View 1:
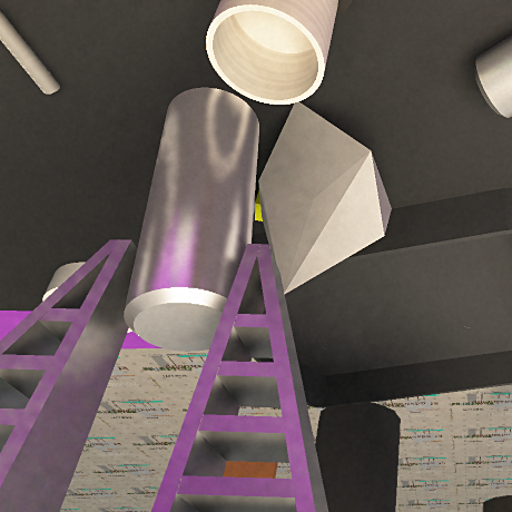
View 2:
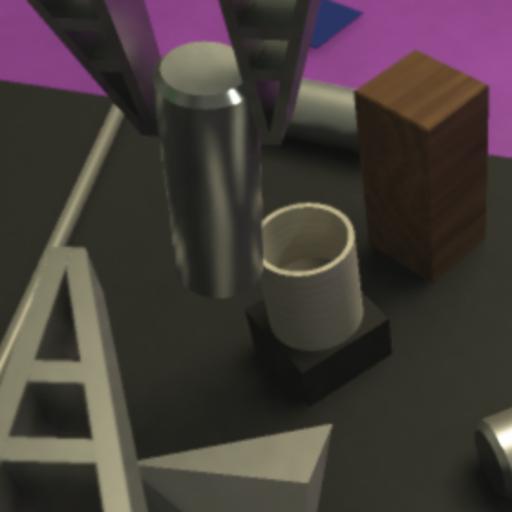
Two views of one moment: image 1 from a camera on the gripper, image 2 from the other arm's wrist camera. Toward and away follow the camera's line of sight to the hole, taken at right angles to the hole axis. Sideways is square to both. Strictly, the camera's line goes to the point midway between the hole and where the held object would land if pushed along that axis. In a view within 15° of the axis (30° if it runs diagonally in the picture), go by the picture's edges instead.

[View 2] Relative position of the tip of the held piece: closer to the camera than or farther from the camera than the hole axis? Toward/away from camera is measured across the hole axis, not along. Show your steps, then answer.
View 2: tip at [220, 270], hole at [303, 238]
View 1: tip at [215, 118], hole at [266, 58]
Let g be the gap along the axis, d the offset away from view 2's camera, and s the offset to the right in view 2
s ≈ -23.4 mm
In view 2 it looks -4.8 mm out along the axis: 0.71 g + 0.7 d + 0.04 s = -4.8
In view 1 it looks 19.7 mm out along the axis: 0.61 g - 0.47 d - 0.64 s = 19.7
Solving: g = 2.0 mm, d = -7.5 mm
Final answer: Closer
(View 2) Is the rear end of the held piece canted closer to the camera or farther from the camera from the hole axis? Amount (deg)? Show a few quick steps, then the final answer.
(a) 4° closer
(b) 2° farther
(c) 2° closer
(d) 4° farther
If it were straight, the held piece would be seen about 45° from end-on
It's seen about 41° from end-on
Its rear end leans 45 - 41 = 4° closer to the camera, so its tip points farther from the camera
Final answer: a
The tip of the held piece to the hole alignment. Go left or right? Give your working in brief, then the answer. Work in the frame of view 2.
Tip at [220, 270], hole at [303, 238]
Gap along the axis ≈ 2.0 mm
Pushed straight in, it lands at [222, 275]
Its miss has a component of 87.2 px left
Scale that way ≈ 3.72 px/mm
Offset = 87.2 / 3.72 = 23.4 mm
Final answer: Right
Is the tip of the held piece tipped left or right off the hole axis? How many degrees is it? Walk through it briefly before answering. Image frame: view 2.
Tip at [220, 270]
50 mm back along its center line: [209, 125]
If it were straight, that would be at [180, 120]
The difference has a component of 28.0 px right
At about 4.47 px/mm, that's 28.0 / 4.47 = 6.3 mm
Its rear end leans asin(6.3 / 50) = 7° that way, so its tip points left
Final answer: 7° left
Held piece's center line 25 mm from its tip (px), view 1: [205, 184]
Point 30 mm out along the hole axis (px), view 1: [241, 140]
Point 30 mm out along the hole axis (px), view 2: [288, 154]
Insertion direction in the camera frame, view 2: [0.04, 0.67, 0.74]
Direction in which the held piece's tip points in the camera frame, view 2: [-0.10, 0.65, 0.76]
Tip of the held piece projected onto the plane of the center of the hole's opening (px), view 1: [216, 113]
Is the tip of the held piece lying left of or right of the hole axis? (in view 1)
Left
